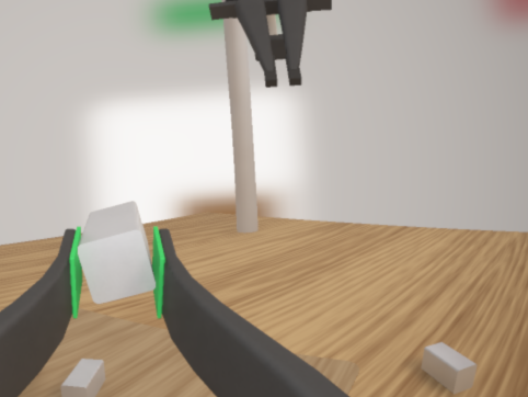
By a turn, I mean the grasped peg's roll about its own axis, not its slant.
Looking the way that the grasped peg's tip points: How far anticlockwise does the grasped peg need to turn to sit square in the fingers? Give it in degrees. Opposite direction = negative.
-15.9
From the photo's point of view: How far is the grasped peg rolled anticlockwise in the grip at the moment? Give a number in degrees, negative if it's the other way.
15.9
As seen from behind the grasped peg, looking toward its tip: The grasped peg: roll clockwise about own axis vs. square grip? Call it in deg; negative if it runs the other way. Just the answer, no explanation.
-15.9
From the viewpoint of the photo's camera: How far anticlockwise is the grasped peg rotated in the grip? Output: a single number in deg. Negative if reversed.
15.9
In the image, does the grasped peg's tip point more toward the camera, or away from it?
Away
